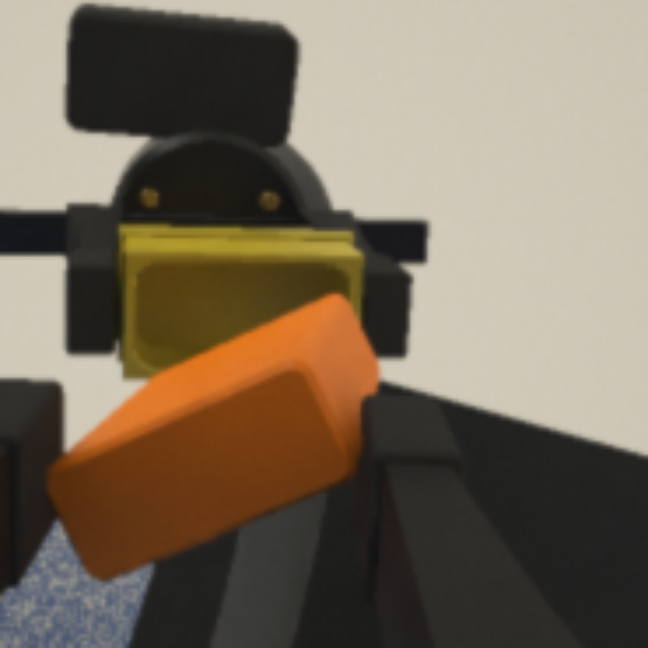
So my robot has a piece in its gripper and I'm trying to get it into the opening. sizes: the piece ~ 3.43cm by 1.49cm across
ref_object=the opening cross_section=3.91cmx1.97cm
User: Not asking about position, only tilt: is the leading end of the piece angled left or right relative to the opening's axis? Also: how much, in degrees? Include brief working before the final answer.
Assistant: Leading end at [263, 378]
30 mm back along its center line: [223, 433]
If it were straight, that would be at [288, 443]
The difference has a component of 63.7 px left
At about 7.95 px/mm, that's 63.7 / 7.95 = 8.0 mm
Its back end leans asin(8.0 / 30) = 15° that way, so its leading end points right
Answer: Right, 15°

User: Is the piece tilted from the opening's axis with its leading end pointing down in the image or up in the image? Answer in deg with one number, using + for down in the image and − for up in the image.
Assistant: 2

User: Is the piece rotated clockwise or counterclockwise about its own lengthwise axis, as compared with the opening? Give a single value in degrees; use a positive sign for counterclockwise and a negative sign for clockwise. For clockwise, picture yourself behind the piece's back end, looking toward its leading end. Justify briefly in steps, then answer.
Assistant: Across its leading end, its midline runs from [244, 340] to [281, 416]
Matched to the opening, that would run from [264, 336] to [261, 420]
So it's rolled about 29° counterclockwise
Answer: 29

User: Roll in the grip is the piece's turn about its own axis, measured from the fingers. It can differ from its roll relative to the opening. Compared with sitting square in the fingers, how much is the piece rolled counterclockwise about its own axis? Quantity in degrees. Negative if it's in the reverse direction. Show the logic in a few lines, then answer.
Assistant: Across its leading end, its midline runs from [244, 340] to [281, 416]
Square in the fingers, that would run from [264, 336] to [261, 420]
So it's rolled about 28° counterclockwise
Answer: 28

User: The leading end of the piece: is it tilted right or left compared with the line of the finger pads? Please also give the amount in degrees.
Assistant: Right, 8°

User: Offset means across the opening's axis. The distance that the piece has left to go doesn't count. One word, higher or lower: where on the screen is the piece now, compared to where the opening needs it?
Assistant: lower

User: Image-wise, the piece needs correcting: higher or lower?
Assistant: Higher
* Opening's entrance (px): [243, 318]
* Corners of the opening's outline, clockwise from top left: [135, 262], [352, 267], [346, 372], [134, 370]
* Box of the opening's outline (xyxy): [134, 262, 352, 372]
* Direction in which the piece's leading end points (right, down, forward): [0.17, -0.19, 0.97]

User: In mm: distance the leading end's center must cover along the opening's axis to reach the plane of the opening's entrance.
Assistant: Can't tell exactly when looking along the axis: probably 28 to 48 mm. A look from the side would help.
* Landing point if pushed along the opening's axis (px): [244, 331]
